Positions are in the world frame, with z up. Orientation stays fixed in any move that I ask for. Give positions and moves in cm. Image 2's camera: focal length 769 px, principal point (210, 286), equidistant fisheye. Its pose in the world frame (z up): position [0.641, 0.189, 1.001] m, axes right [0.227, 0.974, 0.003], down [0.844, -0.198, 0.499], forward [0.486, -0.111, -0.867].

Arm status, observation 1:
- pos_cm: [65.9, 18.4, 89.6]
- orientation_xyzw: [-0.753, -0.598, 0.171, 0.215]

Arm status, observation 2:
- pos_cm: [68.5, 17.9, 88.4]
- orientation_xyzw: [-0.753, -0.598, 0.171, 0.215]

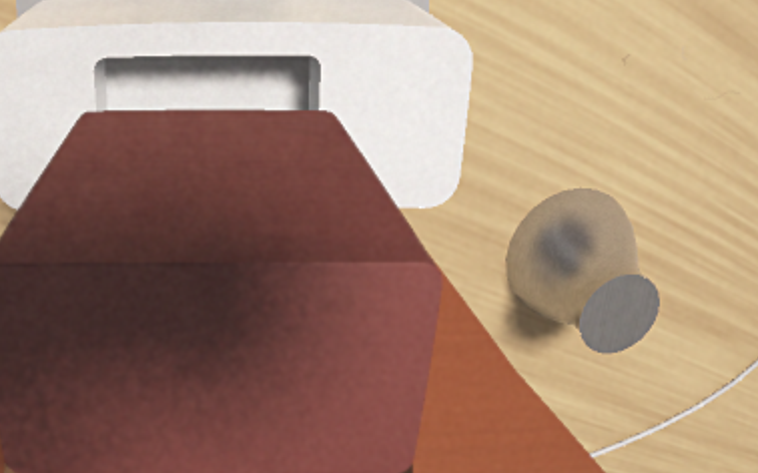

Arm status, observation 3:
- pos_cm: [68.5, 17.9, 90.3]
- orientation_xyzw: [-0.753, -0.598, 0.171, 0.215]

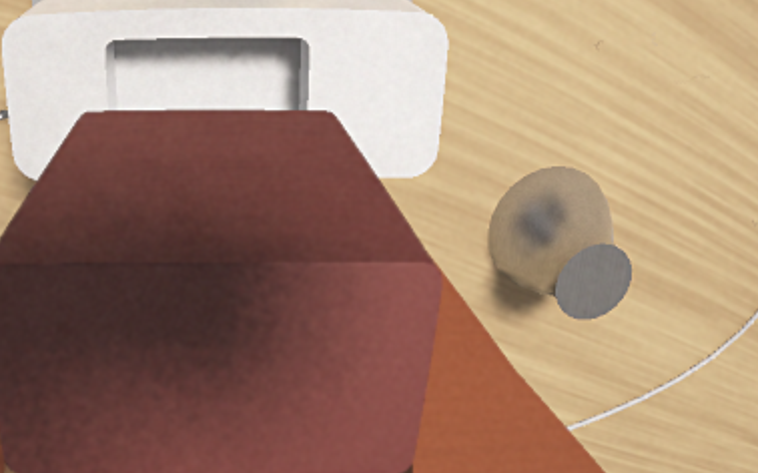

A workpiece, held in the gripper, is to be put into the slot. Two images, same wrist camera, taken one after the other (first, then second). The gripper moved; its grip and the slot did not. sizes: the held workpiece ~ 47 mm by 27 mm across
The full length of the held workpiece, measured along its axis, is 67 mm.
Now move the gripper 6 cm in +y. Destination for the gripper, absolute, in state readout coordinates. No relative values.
[68.5, 23.9, 90.3]
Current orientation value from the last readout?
[-0.753, -0.598, 0.171, 0.215]
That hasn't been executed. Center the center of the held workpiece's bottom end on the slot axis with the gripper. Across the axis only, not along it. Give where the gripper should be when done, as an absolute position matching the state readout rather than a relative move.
[68.2, 18.0, 90.3]
